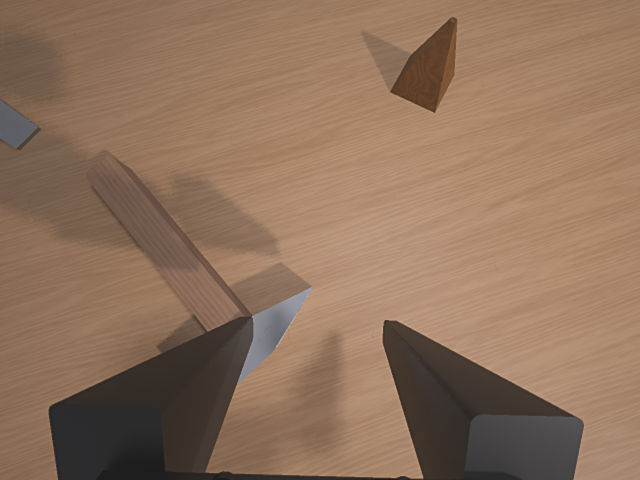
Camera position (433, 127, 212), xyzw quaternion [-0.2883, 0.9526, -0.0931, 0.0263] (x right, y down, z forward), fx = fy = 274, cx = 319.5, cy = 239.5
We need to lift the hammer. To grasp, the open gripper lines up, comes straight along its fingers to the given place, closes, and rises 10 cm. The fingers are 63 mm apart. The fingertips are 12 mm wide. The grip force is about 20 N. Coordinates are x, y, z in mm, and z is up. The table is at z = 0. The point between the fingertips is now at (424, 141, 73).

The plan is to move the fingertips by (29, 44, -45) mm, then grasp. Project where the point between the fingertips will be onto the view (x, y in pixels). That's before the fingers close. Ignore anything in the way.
(241, 354)

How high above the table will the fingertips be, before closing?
28 mm

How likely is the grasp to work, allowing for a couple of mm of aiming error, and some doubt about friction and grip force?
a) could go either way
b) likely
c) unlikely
c
